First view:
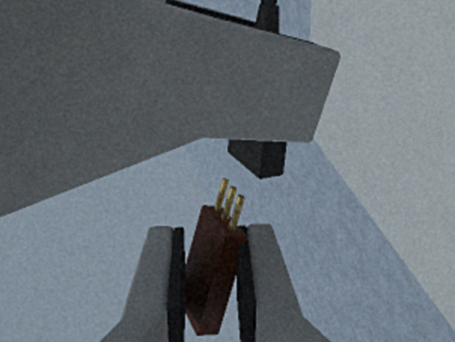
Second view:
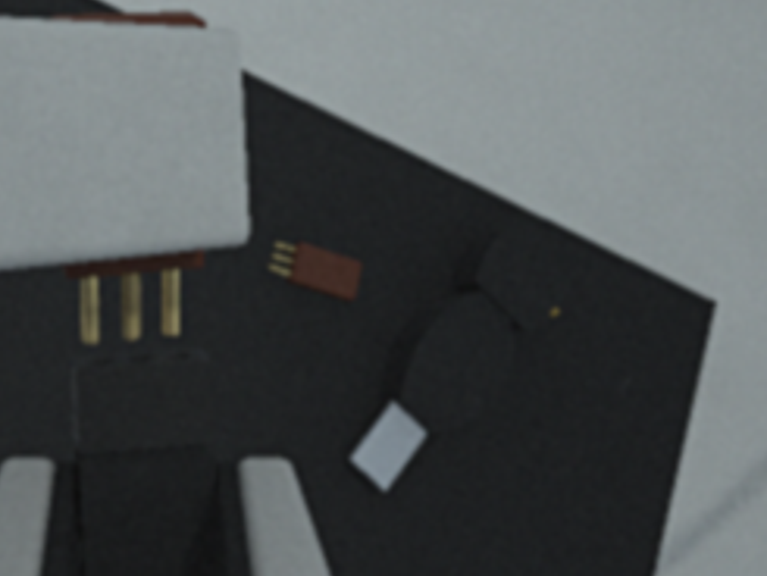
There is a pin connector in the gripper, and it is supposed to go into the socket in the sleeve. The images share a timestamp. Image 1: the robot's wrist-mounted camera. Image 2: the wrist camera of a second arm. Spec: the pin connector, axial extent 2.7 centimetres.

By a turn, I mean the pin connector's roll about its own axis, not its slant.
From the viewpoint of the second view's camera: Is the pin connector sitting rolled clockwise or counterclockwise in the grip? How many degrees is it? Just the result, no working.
clockwise, 22°
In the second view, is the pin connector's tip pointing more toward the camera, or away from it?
away
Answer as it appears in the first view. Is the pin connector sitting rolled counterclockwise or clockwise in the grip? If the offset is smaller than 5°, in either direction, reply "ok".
counterclockwise
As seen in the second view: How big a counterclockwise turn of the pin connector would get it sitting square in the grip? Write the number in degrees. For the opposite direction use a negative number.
22
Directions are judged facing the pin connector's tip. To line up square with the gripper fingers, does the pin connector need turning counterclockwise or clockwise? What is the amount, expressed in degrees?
clockwise, 22°
